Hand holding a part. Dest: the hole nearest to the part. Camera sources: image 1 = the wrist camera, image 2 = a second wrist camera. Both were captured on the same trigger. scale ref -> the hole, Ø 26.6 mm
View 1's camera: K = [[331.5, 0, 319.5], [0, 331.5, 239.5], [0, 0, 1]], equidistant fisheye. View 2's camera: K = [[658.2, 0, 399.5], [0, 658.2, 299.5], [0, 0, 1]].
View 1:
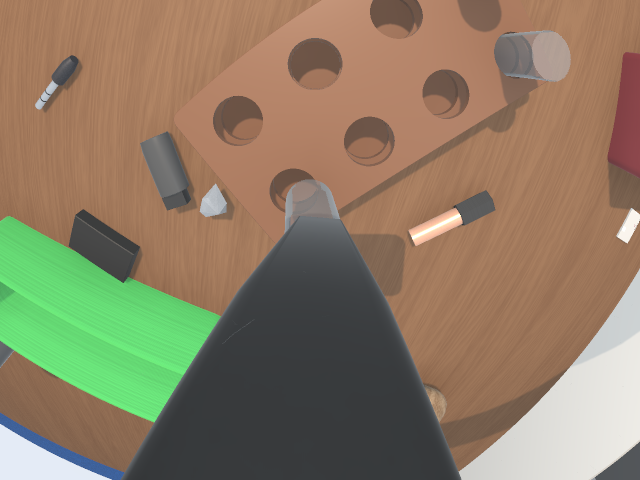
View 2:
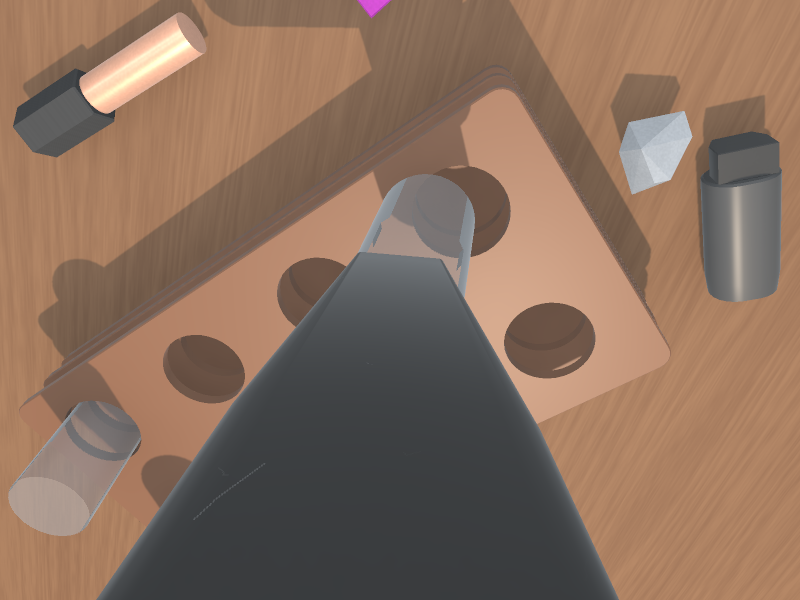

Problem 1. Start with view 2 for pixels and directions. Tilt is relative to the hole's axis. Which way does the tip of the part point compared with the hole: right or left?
Right
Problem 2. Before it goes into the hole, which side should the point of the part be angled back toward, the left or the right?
It should be angled back toward the left.
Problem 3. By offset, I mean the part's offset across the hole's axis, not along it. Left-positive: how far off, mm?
8.7 mm
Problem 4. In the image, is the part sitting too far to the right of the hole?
No
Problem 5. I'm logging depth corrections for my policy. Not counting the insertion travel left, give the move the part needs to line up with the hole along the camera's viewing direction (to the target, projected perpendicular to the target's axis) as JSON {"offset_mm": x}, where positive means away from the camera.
{"offset_mm": 1.7}
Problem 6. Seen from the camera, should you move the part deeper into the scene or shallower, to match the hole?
Deeper
